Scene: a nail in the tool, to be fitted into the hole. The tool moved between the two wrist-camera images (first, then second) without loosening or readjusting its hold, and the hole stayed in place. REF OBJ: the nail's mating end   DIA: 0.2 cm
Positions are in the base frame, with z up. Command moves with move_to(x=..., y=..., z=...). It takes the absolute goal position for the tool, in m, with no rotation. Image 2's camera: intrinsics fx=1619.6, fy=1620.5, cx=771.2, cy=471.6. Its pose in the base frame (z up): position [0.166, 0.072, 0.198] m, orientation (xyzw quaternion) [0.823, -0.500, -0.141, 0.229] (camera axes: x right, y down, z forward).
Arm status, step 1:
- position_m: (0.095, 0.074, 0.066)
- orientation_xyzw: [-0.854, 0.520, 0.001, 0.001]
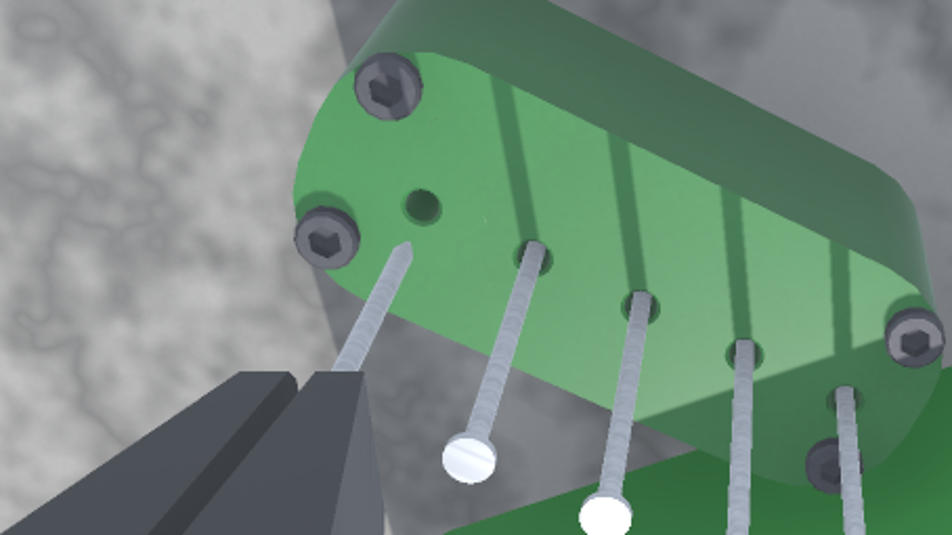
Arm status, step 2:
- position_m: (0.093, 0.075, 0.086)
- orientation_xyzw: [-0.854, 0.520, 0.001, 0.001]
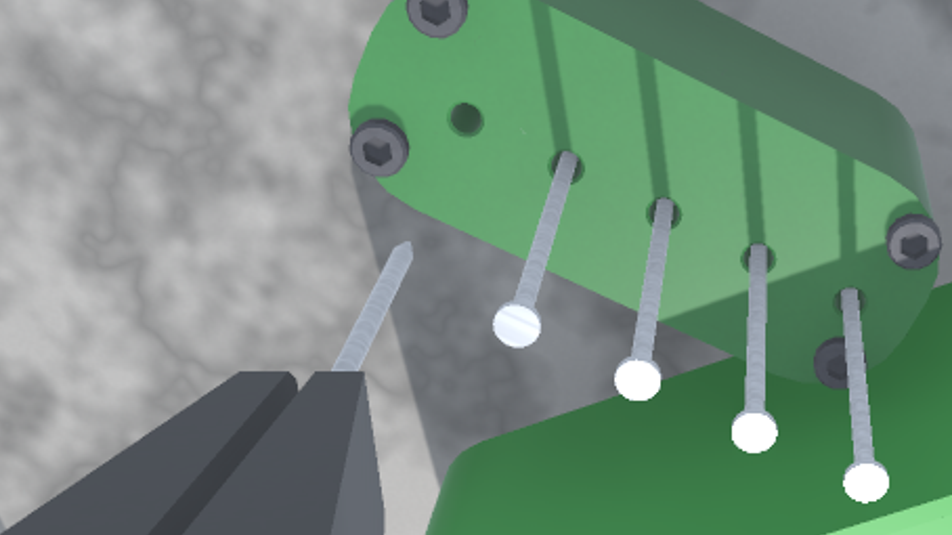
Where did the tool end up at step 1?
(0.095, 0.074, 0.066)
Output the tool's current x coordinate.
0.093 m
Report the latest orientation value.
[-0.854, 0.520, 0.001, 0.001]
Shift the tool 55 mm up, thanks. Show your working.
Now at (0.093, 0.075, 0.086)
Move by (0.000, 0.000, 0.055)
x: 0.093 + 0.000 = 0.093
y: 0.075 + 0.000 = 0.075
z: 0.086 + 0.055 = 0.141
Final answer: move_to(x=0.093, y=0.075, z=0.141)
